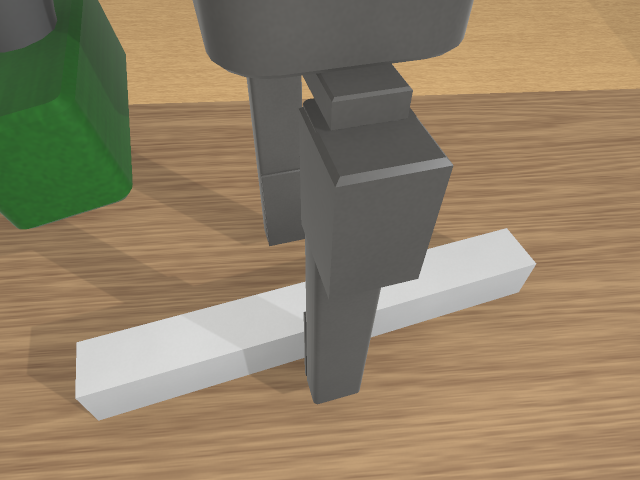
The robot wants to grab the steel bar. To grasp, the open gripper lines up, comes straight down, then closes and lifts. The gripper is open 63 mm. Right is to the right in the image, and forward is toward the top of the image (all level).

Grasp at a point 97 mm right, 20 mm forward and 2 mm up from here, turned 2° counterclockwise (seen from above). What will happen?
It swings in the fingers, since they grip too far from its center of mass.
